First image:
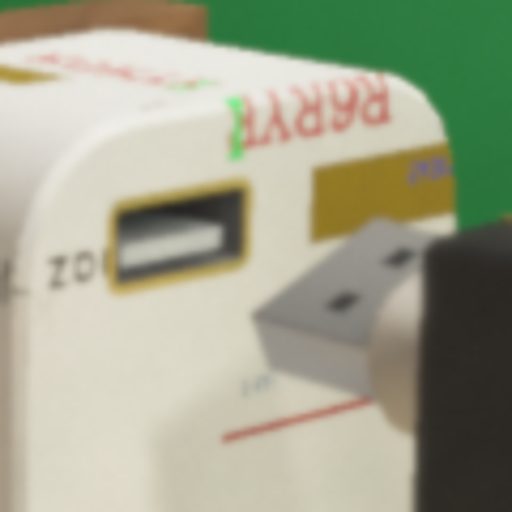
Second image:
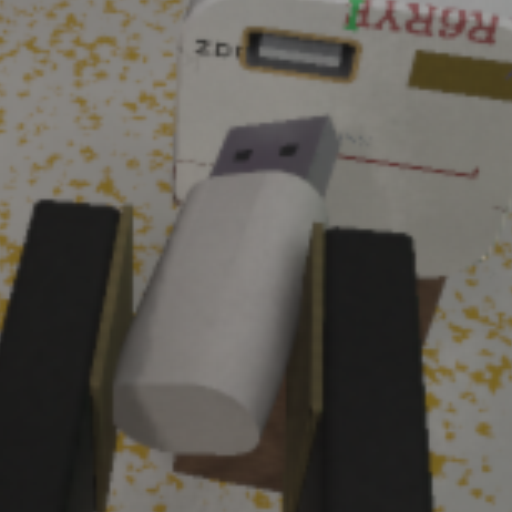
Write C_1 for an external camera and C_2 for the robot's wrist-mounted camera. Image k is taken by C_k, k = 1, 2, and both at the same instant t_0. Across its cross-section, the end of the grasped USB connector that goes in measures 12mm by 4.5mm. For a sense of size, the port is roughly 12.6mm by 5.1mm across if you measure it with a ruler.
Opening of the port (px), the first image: (180, 235)
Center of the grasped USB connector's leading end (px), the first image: (321, 293)
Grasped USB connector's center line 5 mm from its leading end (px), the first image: (374, 307)
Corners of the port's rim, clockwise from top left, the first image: (115, 210), (245, 185), (243, 259), (113, 286)
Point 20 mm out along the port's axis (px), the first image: (411, 285)
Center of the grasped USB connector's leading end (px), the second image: (284, 135)
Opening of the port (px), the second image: (299, 55)
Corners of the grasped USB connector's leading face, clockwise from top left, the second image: (228, 126), (329, 113), (341, 145), (241, 156)
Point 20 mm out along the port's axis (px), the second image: (279, 169)
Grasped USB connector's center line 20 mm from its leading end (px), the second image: (237, 263)
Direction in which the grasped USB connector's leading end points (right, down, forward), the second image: [0.32, -0.68, 0.66]
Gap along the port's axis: 13 mm
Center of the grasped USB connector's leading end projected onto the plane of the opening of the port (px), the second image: (296, 66)
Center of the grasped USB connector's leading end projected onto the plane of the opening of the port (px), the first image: (178, 261)

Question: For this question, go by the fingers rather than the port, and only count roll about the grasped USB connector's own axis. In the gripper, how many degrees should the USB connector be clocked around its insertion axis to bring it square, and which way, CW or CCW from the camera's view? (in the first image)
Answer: 25° CW

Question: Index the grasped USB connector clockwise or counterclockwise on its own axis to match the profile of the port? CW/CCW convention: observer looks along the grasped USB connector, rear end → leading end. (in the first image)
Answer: Clockwise

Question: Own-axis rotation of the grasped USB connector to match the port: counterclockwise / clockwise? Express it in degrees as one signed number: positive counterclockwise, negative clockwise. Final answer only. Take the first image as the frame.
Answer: -25

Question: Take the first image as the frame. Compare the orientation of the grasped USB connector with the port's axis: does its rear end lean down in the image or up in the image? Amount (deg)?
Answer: 2° down

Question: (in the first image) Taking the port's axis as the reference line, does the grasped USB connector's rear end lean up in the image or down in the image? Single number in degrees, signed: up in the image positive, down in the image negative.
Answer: -2

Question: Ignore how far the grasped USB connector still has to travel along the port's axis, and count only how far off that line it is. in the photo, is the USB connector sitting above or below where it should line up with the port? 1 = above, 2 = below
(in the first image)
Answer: 2

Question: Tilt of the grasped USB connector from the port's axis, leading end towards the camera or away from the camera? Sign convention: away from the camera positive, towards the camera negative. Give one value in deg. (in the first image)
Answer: +6

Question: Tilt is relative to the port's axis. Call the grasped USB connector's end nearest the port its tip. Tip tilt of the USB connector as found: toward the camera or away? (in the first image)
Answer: As found, the tip is tilted 6° away from the camera.
